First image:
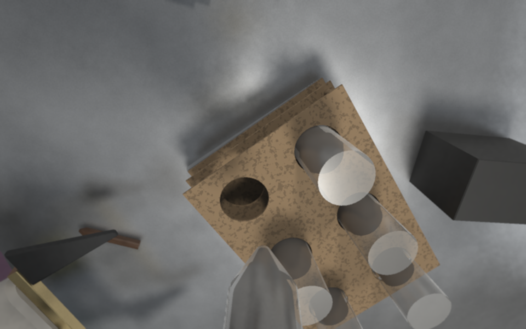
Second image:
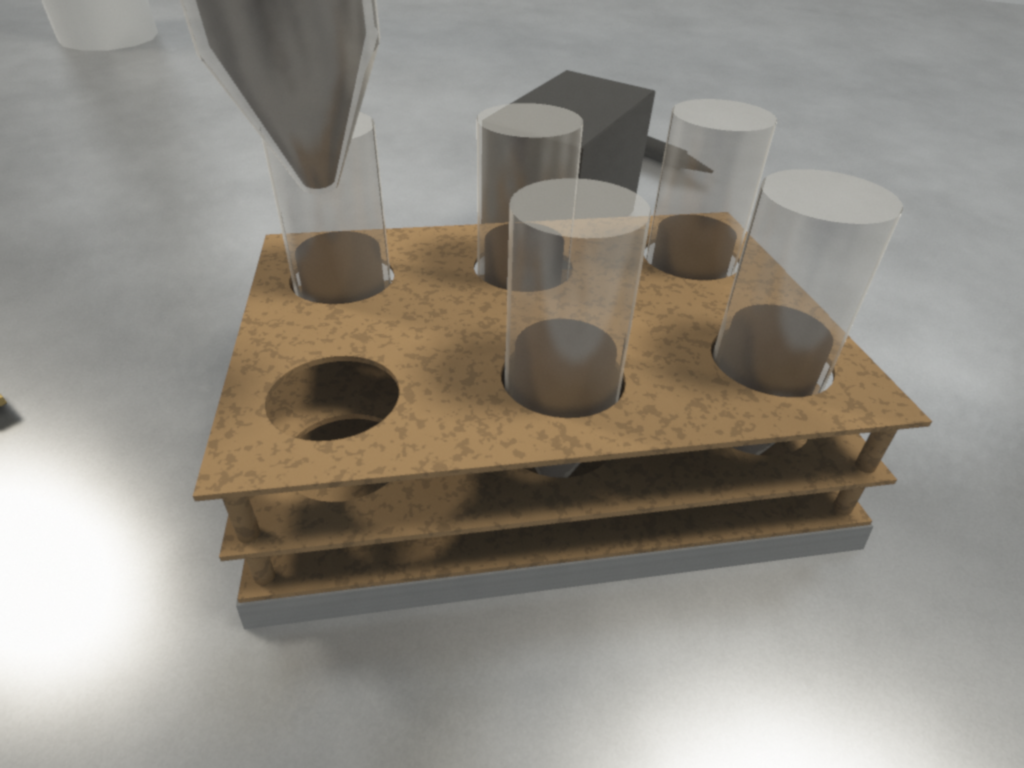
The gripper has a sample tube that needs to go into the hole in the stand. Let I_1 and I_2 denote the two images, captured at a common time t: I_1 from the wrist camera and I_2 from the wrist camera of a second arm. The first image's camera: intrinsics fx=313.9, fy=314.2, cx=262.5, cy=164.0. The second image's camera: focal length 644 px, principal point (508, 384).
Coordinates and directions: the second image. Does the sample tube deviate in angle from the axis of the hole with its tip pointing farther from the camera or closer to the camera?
Farther

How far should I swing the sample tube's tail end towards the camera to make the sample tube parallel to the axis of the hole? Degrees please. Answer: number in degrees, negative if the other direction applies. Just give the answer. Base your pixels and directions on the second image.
-9

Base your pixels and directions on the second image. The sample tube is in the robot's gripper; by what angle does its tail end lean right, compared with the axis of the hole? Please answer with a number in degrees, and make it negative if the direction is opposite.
-2

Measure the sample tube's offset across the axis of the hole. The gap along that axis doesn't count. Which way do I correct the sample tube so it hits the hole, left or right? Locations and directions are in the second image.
left

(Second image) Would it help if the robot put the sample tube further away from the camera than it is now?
No
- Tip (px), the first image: (263, 251)
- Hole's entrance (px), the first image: (244, 199)
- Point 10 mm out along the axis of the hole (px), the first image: (246, 207)
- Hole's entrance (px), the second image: (333, 395)
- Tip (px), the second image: (319, 183)
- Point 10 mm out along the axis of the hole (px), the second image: (326, 361)
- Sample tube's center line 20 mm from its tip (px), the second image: (297, 77)
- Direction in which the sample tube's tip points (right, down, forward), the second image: [-0.03, 0.66, 0.75]
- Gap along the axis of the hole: 50.3 mm
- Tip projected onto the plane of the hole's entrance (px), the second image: (353, 386)
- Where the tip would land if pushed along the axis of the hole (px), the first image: (252, 202)
